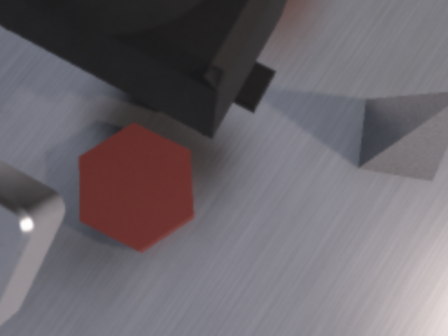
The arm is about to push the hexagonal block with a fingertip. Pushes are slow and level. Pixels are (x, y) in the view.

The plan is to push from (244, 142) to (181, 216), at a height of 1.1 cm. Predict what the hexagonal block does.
It slides, and turns clockwise by about 20° (seen from above).
